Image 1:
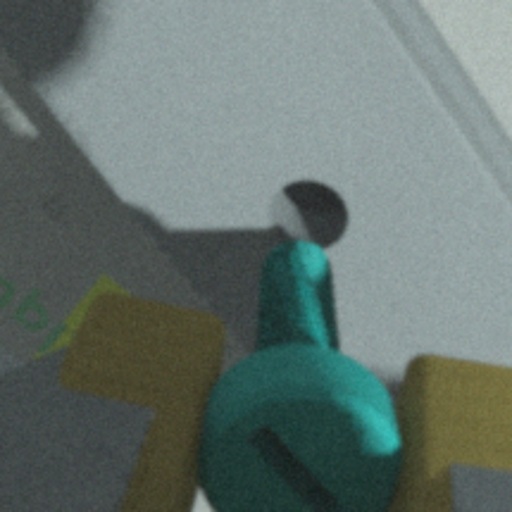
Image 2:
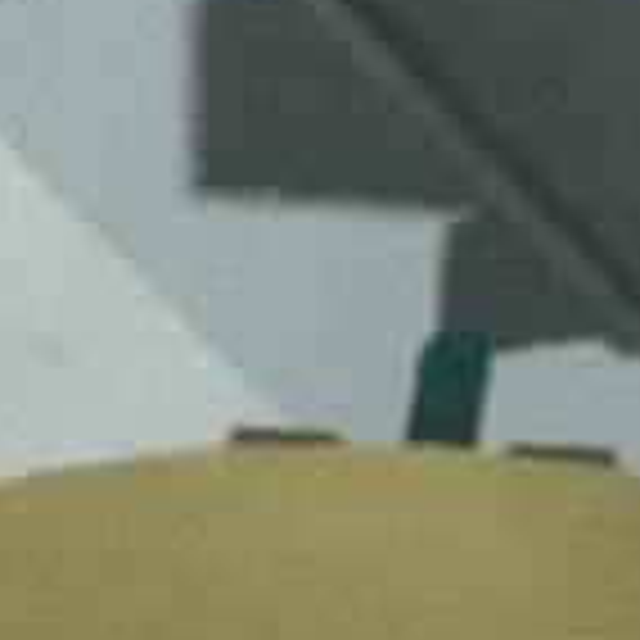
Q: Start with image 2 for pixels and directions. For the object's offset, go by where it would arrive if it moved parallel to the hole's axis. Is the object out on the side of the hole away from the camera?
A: No
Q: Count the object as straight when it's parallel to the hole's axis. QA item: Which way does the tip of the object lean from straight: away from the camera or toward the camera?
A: The tip leans 8° toward the camera.
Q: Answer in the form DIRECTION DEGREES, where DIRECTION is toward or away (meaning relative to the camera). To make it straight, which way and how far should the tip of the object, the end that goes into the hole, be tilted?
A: away 8
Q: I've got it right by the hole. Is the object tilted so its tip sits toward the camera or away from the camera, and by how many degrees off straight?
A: Tip toward the camera, 8°
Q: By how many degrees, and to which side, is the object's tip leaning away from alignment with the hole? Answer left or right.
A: 5 degrees, right
